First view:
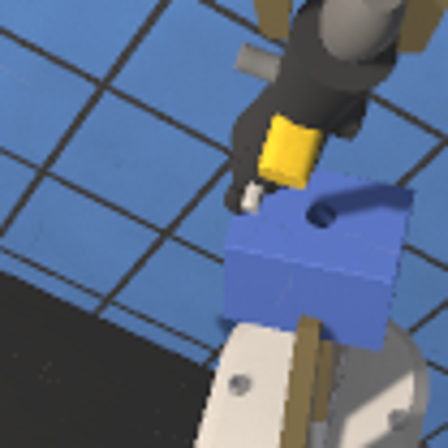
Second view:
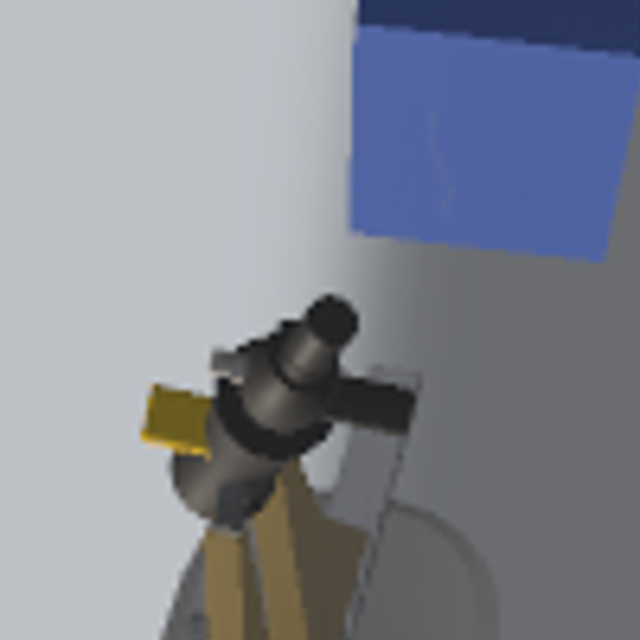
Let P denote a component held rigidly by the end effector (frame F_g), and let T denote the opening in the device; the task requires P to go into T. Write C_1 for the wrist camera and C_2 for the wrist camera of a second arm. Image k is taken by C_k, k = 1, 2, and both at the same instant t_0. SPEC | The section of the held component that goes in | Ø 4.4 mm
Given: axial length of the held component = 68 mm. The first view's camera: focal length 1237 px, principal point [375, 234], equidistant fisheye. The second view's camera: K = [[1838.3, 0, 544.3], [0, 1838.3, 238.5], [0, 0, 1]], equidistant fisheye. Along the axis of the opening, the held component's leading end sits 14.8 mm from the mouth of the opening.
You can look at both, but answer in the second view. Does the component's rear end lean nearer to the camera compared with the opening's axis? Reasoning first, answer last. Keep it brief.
Leading end at [332, 320]
50 mm back along its center line: [233, 457]
If it were straight, that would be at [331, 597]
The difference has a component of 117.1 px further from the camera
At about 8.37 px/mm, that's 117.1 / 8.37 = 14.0 mm
Its rear end leans asin(14.0 / 50) = 16° that way, so its leading end points nearer to the camera
So: No
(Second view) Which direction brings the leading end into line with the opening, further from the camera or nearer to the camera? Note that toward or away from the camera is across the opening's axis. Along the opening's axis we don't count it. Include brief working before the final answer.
The second view: leading end at [332, 320], opening at [494, 112]
The first view: leading end at [237, 200], opening at [321, 215]
Let g be the gap along the axis, d the offset away from the second view's camera, and s the offset to the right in the second view
s ≈ -11.7 mm
In the second view it looks 18.1 mm out along the axis: 0.67 g - 0.74 d - 0.05 s = 18.1
In the first view it looks -12.4 mm across the axis (right is positive): 0.98 d + 0.19 s = -12.4
Solving: g = 14.7 mm, d = -10.4 mm
So: Further
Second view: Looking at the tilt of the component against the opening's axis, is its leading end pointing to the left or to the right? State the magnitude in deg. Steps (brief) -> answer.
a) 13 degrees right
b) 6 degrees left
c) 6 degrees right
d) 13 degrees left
Leading end at [332, 320]
50 mm back along its center line: [233, 457]
If it were straight, that would be at [331, 597]
The difference has a component of 109.5 px to the left
At about 9.52 px/mm, that's 109.5 / 9.52 = 11.5 mm
Its rear end leans asin(11.5 / 50) = 13° that way, so its leading end points to the right
So: a
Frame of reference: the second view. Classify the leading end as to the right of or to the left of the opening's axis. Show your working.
Leading end at [332, 320], opening at [494, 112]
Gap along the axis ≈ 14.8 mm
Pushed straight in, it lands at [333, 205]
Its miss has a component of 153.8 px to the left
Scale that way ≈ 13.14 px/mm
Offset = 153.8 / 13.14 = 11.7 mm
So: Left
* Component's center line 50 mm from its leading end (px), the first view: [330, 62]
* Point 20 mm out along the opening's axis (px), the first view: [329, 136]
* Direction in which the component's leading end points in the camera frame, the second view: [0.32, -0.33, -0.89]
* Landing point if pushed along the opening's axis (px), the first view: [237, 256]
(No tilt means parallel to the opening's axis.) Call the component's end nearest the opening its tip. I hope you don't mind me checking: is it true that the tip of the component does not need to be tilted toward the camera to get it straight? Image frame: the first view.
No
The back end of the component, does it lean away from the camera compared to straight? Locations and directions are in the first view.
No
